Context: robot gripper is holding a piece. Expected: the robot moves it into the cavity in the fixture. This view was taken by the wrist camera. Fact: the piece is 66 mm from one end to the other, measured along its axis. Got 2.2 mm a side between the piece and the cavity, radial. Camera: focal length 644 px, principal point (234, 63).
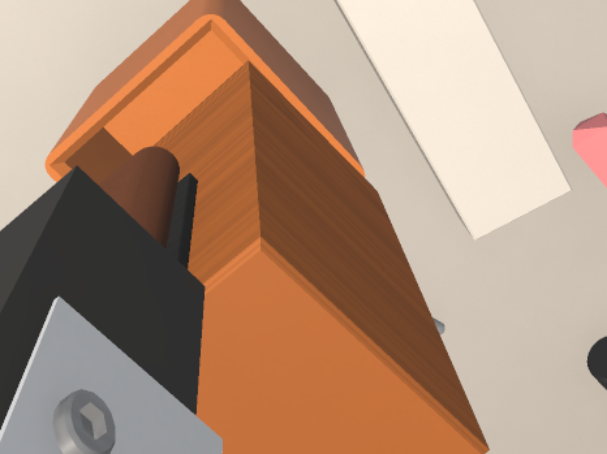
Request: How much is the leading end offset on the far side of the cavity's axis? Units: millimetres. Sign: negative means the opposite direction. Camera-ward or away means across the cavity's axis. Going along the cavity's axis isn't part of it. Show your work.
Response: Leading end at (243, 186), cavity at (205, 171)
Gap along the axis ≈ 4.6 mm
Pushed straight in, it lands at (243, 176)
Its miss has a component of 4.6 px farther from the camera
Scale that way ≈ 4.13 px/mm
Offset = 4.6 / 4.13 = 1.1 mm
Answer: 1.1
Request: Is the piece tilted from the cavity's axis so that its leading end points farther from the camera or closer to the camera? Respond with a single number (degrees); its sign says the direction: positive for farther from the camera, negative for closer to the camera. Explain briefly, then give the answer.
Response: If it were straight, the piece would be seen about 26° from end-on
It's seen about 28° from end-on
Its rear end leans 28 - 26 = 2° farther from the camera, so its leading end points closer to the camera
Answer: -2
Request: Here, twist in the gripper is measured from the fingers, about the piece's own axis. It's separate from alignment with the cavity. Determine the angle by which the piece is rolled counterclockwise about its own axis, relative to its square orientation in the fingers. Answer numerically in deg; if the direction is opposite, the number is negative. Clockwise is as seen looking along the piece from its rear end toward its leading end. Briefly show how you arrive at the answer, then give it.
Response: Across its leading end, its midline runs from (179, 240) to (311, 128)
Square in the fingers, that would run from (177, 238) to (313, 130)
So it's rolled about 2° counterclockwise
Answer: 2
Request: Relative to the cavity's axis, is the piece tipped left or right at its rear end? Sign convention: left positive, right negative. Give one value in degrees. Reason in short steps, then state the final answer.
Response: Leading end at (243, 186)
50 mm back along its center line: (248, 355)
If it were straight, that would be at (250, 342)
The difference has a component of 1.4 px left
At about 7.05 px/mm, that's 1.4 / 7.05 = 0.2 mm
Its rear end leans asin(0.2 / 50) = 0° that way
Answer: 0
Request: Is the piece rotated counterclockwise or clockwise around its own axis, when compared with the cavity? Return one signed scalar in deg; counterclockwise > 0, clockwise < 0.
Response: 1
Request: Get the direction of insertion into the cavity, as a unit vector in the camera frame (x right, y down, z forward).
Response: [0.00, -0.26, 0.97]
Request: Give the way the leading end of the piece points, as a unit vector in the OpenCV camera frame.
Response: [0.00, -0.30, 0.95]
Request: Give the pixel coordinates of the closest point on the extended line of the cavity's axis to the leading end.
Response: (204, 180)
